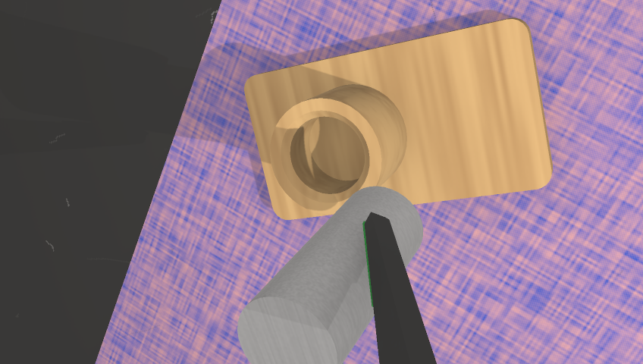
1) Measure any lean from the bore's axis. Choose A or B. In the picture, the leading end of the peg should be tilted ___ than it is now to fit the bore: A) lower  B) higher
A
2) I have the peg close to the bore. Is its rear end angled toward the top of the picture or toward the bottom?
Bottom
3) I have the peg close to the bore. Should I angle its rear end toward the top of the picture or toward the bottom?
Top
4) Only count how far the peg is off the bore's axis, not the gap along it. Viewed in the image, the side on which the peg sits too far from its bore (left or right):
Right
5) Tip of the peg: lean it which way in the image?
Left
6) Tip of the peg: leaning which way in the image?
Right
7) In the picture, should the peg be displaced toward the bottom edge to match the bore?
No
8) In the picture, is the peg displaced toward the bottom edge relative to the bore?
Yes
